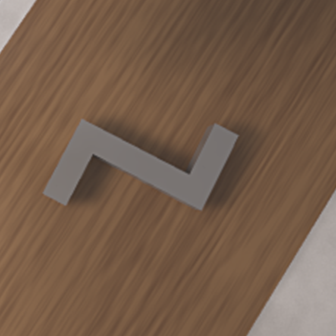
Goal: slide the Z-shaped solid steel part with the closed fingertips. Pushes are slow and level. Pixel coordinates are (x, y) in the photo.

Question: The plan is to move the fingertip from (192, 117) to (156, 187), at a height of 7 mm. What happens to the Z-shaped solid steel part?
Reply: It slides, and turns clockwise by about 20° (seen from above).
